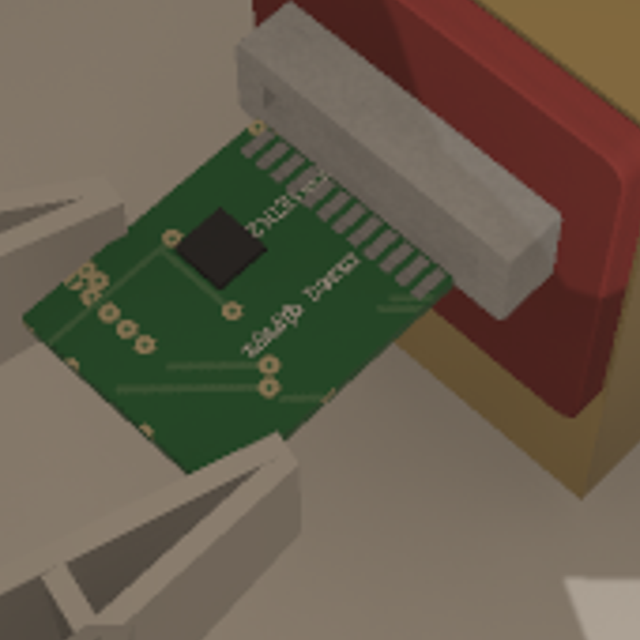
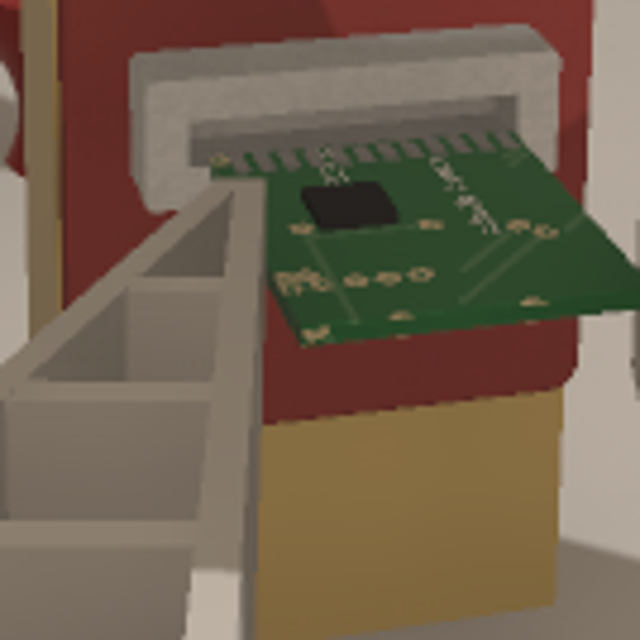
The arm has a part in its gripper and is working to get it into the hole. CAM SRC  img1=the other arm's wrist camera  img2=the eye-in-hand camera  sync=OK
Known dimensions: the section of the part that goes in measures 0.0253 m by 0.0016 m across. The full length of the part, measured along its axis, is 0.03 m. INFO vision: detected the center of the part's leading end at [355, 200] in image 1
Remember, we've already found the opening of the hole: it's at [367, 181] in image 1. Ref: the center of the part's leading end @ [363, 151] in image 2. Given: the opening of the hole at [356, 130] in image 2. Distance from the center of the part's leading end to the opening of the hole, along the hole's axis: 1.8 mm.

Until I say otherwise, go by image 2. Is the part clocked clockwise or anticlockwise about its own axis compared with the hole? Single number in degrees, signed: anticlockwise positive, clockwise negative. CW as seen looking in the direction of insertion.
0

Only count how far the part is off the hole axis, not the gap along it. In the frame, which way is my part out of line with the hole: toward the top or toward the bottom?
bottom

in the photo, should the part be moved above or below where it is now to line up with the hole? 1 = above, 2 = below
1

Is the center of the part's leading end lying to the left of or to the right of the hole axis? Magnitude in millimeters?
right, 0.1 mm

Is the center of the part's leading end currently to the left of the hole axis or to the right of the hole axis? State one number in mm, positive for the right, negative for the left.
0.1
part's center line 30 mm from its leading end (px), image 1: [119, 406]
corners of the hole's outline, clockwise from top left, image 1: [262, 84], [478, 259], [476, 281], [263, 108]
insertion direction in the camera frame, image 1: [0.70, -0.63, 0.35]
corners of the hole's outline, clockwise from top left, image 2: [188, 121], [519, 93], [517, 138], [189, 168]
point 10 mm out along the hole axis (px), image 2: [390, 177]
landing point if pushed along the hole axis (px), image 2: [357, 143]
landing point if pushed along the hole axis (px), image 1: [368, 188]
